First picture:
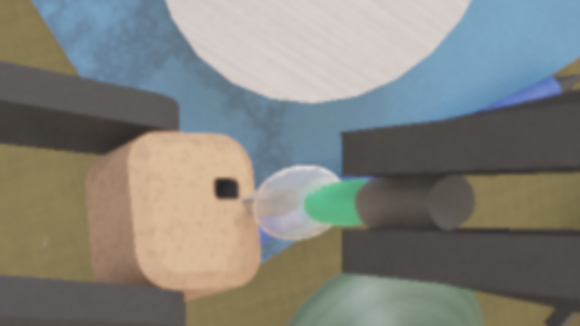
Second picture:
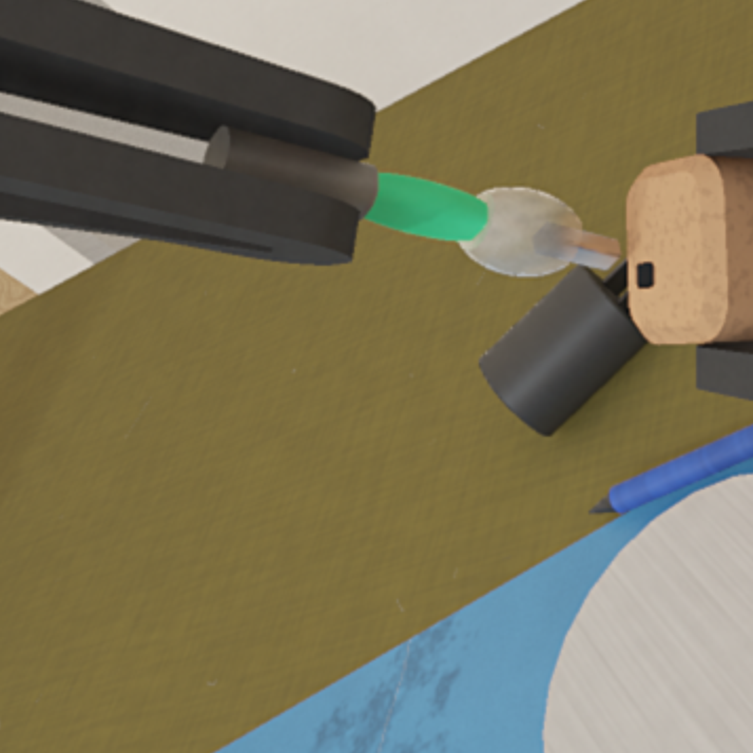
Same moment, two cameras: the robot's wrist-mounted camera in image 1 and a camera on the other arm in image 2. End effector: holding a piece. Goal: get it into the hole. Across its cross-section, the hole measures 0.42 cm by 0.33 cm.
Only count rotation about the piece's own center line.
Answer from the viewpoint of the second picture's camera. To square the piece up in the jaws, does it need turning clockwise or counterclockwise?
Clockwise
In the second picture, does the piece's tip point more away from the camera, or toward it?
Away
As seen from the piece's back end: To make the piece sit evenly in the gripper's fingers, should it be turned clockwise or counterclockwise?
Clockwise
